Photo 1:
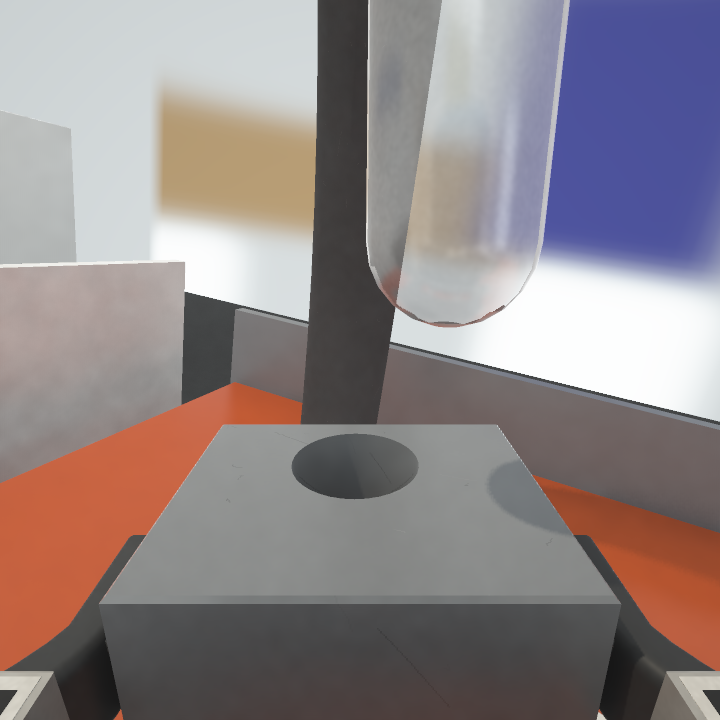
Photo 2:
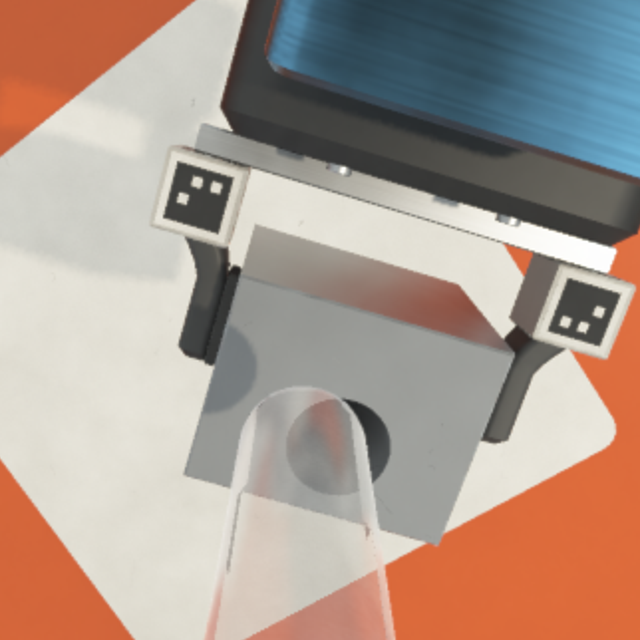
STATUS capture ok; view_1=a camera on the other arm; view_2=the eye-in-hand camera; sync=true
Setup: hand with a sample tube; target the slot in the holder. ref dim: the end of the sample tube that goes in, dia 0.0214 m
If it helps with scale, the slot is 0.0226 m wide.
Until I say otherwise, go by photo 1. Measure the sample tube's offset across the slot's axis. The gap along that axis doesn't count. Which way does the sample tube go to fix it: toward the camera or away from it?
Away from the camera, 12 mm.
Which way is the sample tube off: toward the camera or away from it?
Toward the camera, 12 mm.
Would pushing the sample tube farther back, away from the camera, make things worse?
No
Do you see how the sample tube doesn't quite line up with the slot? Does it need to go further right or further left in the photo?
It needs to go further left.
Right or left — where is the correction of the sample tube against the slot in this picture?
Left
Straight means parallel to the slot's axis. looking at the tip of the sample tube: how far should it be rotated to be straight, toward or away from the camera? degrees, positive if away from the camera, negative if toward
+1.6°
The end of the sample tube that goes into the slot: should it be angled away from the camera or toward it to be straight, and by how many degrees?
Away from the camera, 1.6°
